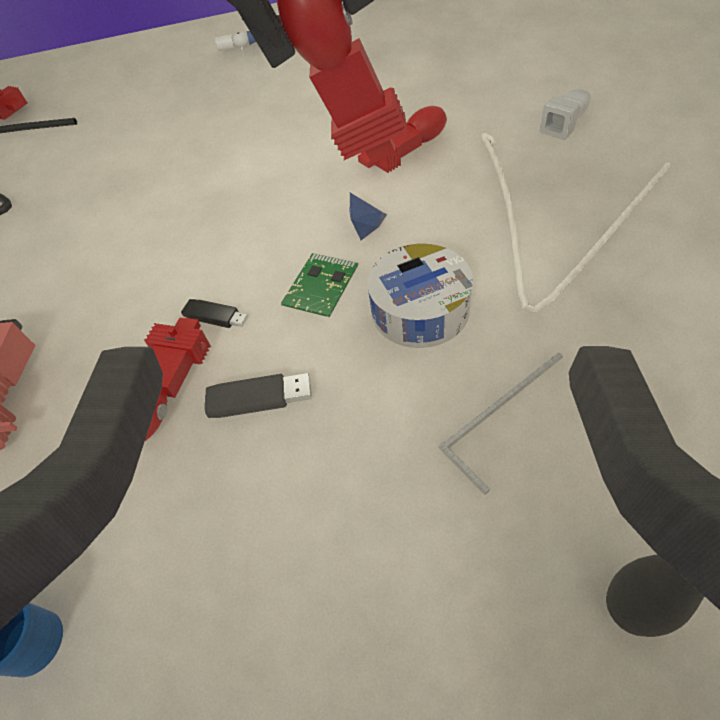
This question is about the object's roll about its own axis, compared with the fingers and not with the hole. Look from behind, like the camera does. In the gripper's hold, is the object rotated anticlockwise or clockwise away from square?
It's rotated clockwise by 14.0 degrees.
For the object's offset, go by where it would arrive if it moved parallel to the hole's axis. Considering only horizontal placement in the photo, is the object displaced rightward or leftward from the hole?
It's displaced leftward.
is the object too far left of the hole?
yes
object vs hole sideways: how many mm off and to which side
8.8 mm, left
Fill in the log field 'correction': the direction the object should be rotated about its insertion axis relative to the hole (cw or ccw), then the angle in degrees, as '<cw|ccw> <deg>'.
ccw 21.3
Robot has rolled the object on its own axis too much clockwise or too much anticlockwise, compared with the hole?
clockwise
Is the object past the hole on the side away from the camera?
Yes
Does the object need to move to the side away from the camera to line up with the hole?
No
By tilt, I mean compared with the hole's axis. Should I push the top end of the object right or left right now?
Right
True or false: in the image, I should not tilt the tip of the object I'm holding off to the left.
False
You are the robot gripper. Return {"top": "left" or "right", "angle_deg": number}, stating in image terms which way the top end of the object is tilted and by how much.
{"top": "left", "angle_deg": 19.9}
